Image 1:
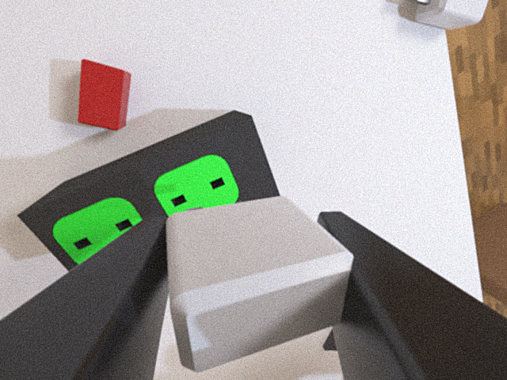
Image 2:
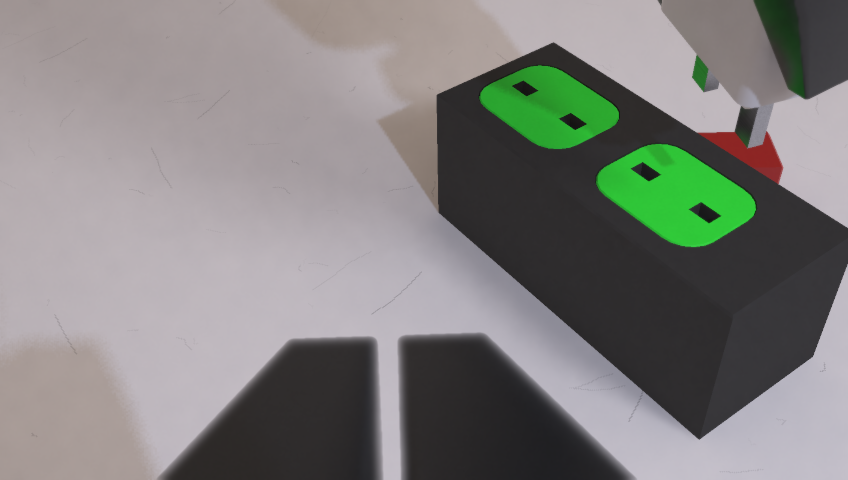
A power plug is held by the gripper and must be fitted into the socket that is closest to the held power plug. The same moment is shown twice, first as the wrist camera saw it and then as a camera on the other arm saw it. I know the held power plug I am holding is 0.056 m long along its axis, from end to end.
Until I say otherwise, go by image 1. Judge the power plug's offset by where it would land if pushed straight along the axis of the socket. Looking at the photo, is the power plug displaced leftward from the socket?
No

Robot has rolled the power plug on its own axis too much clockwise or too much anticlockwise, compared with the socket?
clockwise

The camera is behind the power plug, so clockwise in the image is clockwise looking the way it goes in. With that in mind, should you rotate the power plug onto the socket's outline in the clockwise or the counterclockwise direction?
Rotate it in the counterclockwise direction.

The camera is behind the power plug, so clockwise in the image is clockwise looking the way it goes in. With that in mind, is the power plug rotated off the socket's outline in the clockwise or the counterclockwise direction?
It's rotated off in the clockwise direction.

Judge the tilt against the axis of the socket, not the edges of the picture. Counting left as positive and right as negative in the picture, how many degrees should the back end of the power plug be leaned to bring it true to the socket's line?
4°

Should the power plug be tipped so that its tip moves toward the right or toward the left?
Its tip should move toward the right.

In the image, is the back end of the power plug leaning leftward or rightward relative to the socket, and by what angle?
Rightward, 4°

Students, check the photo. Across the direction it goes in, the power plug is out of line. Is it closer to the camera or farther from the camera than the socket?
Closer

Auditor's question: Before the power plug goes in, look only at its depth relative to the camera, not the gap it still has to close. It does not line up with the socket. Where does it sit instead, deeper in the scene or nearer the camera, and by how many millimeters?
Nearer the camera, 3.4 mm

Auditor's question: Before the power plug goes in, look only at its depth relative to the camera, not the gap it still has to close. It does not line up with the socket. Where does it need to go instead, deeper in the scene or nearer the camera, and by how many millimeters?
Deeper in the scene, 3.4 mm

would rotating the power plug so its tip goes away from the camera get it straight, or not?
yes
